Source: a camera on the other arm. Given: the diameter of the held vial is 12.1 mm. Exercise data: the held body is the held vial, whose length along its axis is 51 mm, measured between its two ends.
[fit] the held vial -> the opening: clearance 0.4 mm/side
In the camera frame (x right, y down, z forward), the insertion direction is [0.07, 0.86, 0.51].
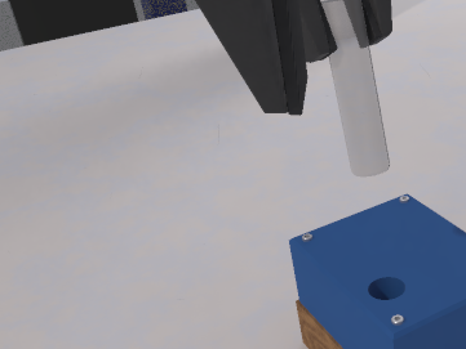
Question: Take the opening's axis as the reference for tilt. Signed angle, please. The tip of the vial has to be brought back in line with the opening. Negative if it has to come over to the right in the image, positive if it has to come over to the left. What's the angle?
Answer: 5°

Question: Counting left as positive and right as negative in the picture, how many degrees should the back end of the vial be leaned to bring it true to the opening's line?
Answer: -5°

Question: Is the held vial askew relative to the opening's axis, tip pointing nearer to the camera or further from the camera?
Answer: nearer

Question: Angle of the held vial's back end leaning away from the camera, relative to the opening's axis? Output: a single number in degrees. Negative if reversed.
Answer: 10
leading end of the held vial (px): (371, 170)
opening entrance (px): (386, 288)
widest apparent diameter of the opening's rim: 38 px
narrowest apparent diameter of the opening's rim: 23 px
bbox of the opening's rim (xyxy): [367, 277, 405, 300]
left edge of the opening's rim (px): (367, 290)
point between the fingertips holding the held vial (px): (349, 49)
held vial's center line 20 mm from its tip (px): (359, 107)
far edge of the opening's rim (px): (385, 277)
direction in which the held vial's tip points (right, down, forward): [0.16, 0.92, 0.36]
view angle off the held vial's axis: 73°
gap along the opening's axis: 45.3 mm
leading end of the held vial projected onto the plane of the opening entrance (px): (382, 288)
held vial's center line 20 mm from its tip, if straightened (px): (365, 110)
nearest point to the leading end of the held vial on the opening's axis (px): (375, 170)
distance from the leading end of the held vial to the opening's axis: 1.4 mm
